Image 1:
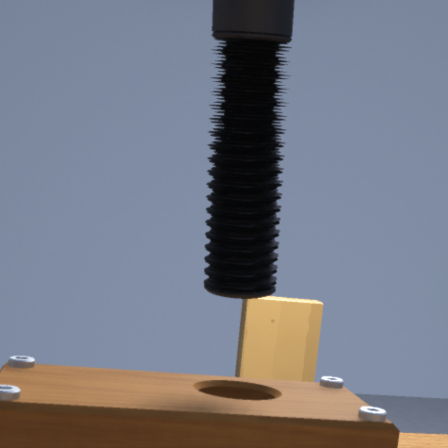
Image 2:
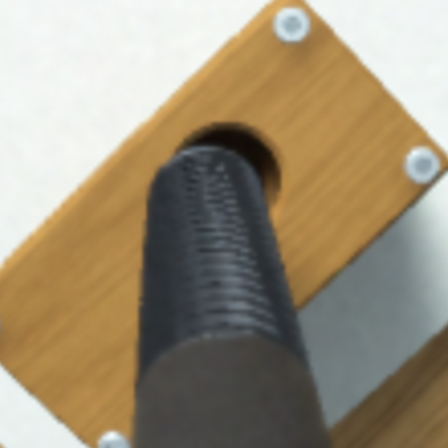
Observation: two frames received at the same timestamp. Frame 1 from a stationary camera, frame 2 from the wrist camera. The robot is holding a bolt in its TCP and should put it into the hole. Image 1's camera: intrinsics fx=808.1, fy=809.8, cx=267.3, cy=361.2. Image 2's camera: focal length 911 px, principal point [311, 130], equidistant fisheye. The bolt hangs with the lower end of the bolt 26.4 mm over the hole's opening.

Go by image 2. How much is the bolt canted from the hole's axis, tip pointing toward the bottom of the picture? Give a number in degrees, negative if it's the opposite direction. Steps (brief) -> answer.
Tip at [206, 200]
50 mm back along its center line: [220, 351]
If it were straight, that would be at [195, 284]
The difference has a component of 69.5 px toward the bottom of the picture
At about 8.21 px/mm, that's 69.5 / 8.21 = 8.5 mm
Its rear end leans asin(8.5 / 50) = 10° that way, so its tip points toward the top of the picture
=> -10
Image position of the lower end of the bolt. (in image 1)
[239, 289]
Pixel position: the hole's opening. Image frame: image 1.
[237, 389]
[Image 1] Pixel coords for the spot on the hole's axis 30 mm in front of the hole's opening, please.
[248, 277]
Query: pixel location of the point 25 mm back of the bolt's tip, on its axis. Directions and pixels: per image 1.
[244, 195]
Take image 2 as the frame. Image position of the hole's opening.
[227, 182]
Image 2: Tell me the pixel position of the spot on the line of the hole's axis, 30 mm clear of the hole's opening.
[227, 214]
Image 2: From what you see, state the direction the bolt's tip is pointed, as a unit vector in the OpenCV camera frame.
[-0.14, -0.28, 0.95]
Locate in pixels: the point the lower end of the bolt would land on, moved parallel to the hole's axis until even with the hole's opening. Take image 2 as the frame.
[209, 174]
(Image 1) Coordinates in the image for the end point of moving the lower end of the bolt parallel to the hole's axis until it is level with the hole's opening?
[230, 386]
